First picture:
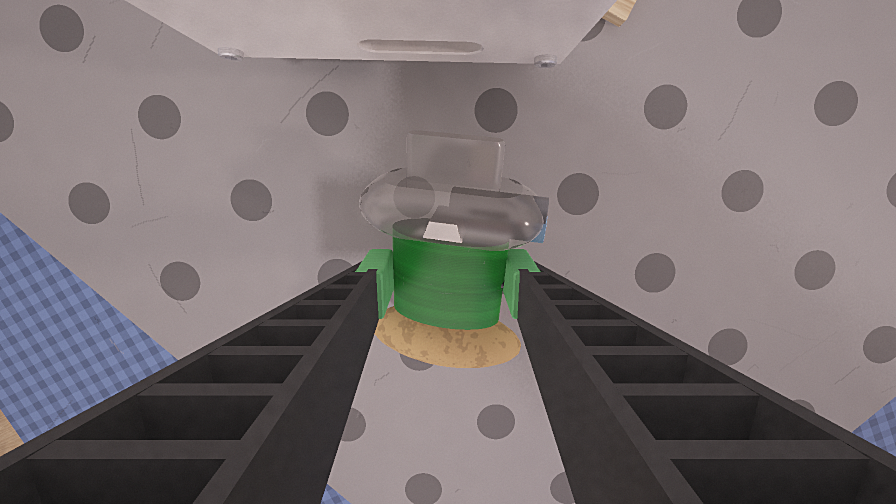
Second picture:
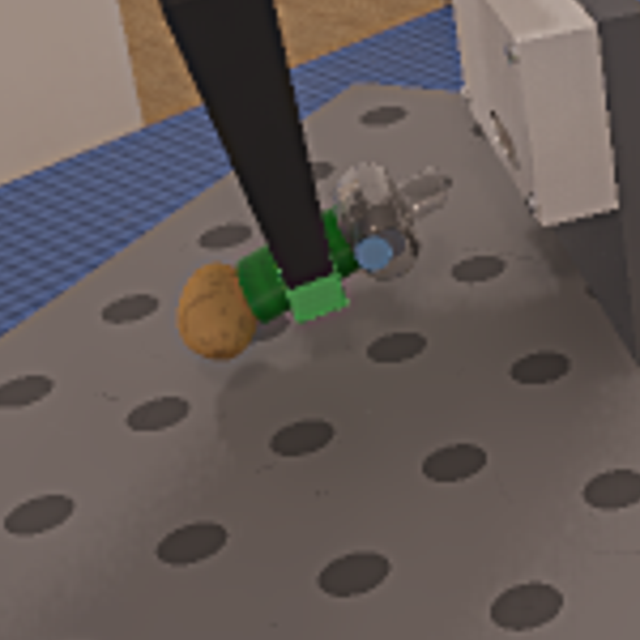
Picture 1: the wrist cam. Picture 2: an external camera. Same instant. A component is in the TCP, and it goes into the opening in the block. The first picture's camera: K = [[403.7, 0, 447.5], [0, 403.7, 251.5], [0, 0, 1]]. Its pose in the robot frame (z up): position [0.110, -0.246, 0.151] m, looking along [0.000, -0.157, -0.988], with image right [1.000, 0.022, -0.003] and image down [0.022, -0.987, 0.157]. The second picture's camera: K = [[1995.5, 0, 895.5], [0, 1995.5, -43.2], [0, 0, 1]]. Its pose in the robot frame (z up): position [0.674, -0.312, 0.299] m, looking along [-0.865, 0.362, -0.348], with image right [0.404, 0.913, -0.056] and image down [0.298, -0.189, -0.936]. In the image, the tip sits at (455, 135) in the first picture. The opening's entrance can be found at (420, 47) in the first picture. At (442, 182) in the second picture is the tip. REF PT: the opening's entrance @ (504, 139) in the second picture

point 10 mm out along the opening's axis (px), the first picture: (420, 86)
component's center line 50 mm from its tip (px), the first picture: (447, 280)
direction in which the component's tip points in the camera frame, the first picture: [0.05, -0.87, -0.49]
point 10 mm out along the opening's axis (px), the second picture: (472, 146)
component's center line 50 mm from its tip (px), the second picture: (293, 267)
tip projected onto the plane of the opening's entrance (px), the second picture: (514, 166)
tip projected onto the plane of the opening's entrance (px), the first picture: (457, 54)
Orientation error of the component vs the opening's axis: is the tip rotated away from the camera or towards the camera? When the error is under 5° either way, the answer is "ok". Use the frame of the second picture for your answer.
towards
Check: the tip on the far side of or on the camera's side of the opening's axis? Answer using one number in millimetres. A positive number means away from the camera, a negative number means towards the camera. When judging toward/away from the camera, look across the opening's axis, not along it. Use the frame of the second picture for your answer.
-6.9
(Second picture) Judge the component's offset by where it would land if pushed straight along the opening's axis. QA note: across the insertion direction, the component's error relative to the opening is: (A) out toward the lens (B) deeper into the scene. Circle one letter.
A
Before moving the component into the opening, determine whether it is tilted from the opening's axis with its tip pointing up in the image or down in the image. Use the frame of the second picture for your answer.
up
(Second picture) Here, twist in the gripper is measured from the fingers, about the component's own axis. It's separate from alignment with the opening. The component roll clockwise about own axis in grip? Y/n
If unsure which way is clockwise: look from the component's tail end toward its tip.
no
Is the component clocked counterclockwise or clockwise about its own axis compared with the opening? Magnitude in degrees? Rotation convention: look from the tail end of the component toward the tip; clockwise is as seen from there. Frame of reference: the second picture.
counterclockwise, 10.5°
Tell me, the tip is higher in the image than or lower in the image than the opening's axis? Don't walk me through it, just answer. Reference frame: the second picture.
lower
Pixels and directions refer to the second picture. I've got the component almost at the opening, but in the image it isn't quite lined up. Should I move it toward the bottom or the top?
top
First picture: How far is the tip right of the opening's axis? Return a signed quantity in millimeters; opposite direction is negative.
10.1
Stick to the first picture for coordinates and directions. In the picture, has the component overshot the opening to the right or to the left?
It has overshot to the right.
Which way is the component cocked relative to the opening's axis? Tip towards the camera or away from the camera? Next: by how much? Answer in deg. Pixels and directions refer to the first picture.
towards, 20.1°
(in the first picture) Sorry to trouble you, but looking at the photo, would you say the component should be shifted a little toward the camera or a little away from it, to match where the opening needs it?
toward
